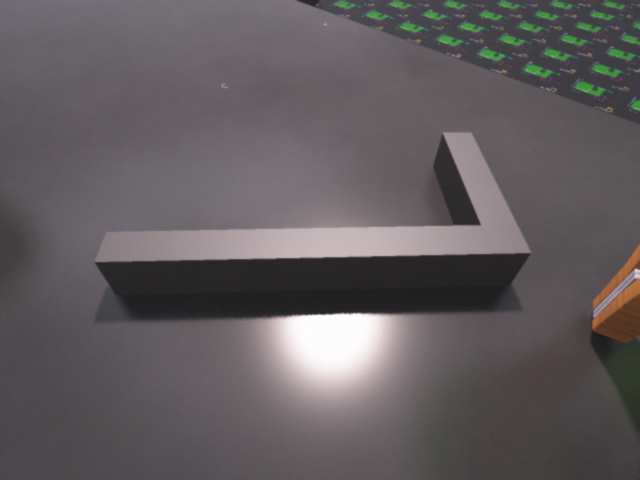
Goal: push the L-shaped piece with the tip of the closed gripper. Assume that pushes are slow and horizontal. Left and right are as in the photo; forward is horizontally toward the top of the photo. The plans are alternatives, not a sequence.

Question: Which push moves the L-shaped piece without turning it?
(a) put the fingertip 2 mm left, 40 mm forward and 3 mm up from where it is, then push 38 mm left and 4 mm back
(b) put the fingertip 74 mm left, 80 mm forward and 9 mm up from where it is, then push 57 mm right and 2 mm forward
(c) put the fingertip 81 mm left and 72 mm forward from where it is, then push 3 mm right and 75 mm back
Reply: (a)

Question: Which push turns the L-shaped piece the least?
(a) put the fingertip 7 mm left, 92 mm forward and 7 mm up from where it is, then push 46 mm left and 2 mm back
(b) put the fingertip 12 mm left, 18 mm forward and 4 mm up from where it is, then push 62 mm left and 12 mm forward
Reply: (b)
